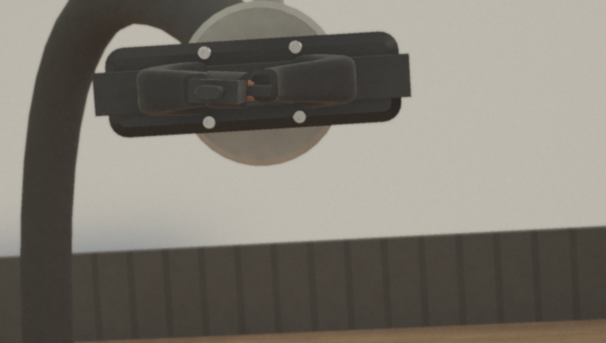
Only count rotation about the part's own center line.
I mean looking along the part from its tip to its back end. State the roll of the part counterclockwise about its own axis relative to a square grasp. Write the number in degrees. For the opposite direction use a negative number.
-6
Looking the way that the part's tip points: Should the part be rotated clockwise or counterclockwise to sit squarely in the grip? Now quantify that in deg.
Clockwise, 6°
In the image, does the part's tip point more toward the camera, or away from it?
Toward
